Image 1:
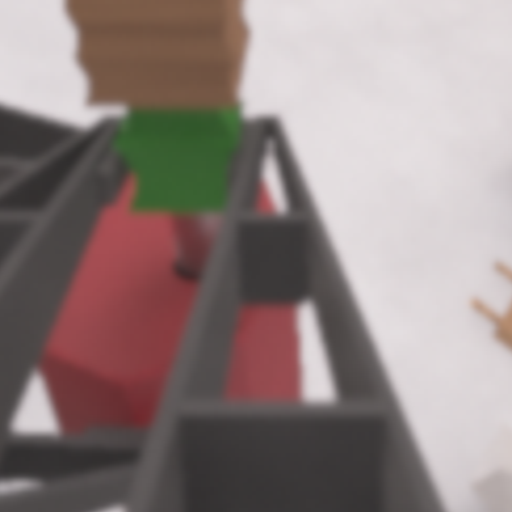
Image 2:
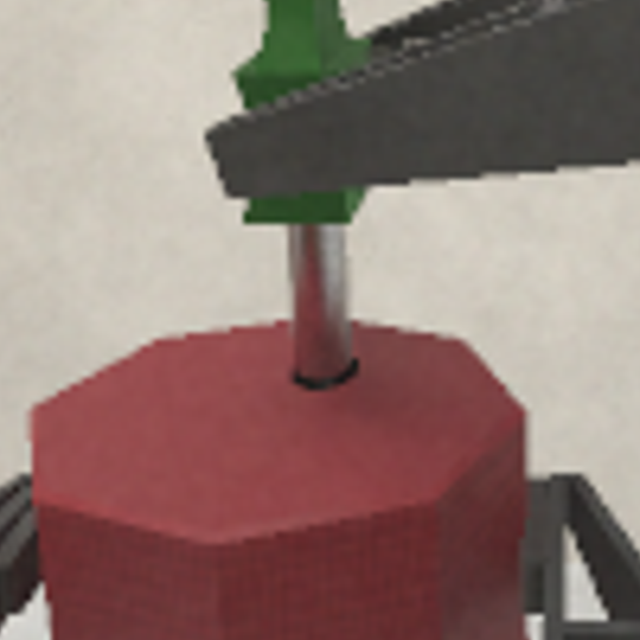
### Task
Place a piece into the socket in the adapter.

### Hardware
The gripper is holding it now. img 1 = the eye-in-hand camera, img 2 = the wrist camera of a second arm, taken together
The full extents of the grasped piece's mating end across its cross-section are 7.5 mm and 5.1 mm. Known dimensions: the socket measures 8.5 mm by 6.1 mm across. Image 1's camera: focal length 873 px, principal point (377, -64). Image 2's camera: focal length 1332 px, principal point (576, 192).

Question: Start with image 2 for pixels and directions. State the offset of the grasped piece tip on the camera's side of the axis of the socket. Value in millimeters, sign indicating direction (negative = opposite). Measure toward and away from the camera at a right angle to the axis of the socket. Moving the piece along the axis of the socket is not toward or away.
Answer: -0.4

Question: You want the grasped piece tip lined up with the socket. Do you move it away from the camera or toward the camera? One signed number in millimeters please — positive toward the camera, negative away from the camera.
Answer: 0.4

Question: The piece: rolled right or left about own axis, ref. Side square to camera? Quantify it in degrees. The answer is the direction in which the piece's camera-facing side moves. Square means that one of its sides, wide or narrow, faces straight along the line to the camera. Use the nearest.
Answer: Unclear from this view: probably between 38 degrees left and 1 degree left. I'd look again from closer, or from another side.

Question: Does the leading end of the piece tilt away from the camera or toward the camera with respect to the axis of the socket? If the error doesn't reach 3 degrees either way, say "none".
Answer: none
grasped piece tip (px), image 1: (202, 261)
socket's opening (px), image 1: (200, 264)
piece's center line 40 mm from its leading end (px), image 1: (171, 57)
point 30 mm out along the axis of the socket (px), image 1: (177, 118)
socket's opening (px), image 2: (324, 370)
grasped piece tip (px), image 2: (323, 363)
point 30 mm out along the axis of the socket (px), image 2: (305, 45)
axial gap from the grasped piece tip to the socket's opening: 0.5 mm
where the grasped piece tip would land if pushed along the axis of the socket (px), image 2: (324, 368)
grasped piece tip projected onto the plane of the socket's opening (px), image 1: (203, 263)
